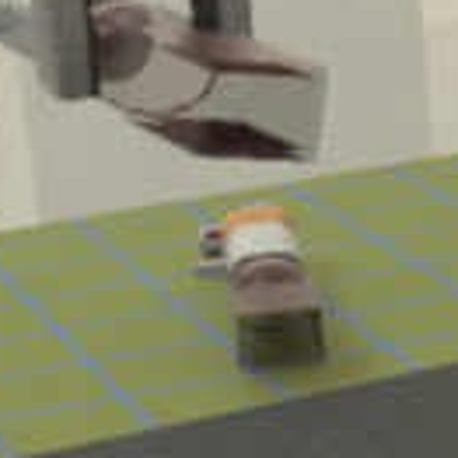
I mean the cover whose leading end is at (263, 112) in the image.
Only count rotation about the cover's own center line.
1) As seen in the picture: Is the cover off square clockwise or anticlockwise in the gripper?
clockwise

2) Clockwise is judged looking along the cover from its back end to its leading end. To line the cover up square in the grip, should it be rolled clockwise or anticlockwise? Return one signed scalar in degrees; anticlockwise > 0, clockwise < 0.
-13

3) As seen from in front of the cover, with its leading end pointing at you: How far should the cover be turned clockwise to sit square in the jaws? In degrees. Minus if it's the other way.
-13

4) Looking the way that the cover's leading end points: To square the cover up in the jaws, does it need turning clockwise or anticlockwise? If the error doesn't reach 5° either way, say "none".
clockwise
